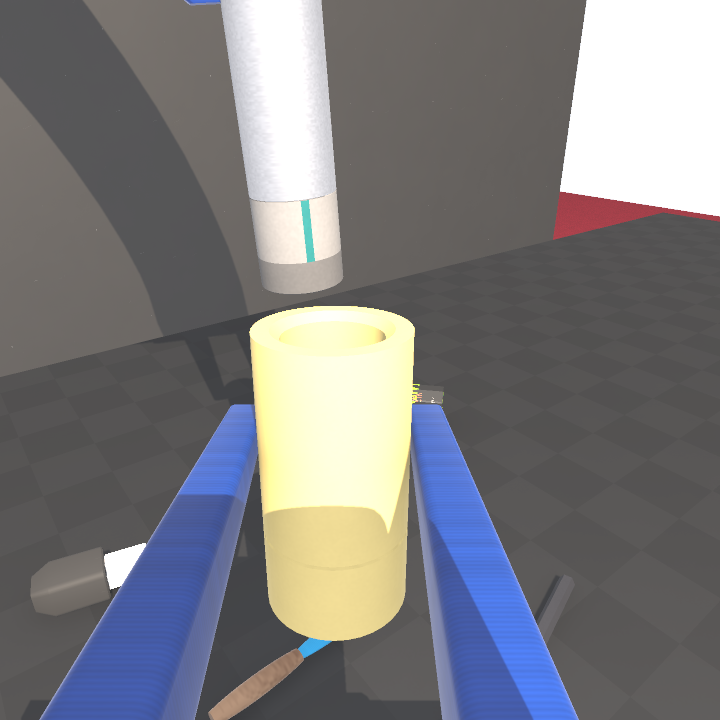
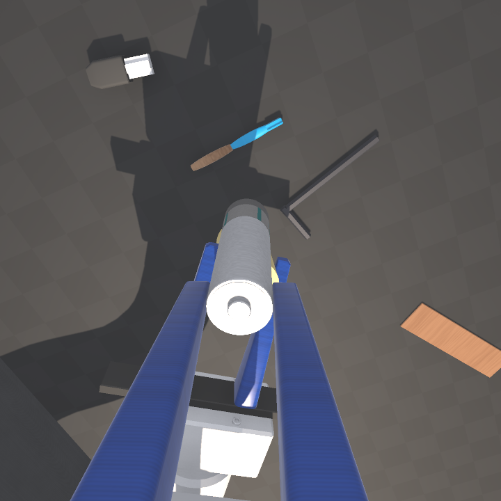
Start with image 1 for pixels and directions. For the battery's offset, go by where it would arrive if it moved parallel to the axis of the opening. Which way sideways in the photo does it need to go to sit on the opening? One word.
right
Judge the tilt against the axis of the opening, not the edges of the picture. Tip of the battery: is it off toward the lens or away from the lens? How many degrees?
Away from the lens, 6°
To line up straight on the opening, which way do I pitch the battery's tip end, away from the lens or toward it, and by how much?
Toward the lens, 6°
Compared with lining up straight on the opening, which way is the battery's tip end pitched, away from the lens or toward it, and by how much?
Away from the lens, 6°
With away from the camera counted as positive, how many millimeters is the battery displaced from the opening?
31.3 mm
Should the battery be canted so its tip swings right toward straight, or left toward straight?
Left
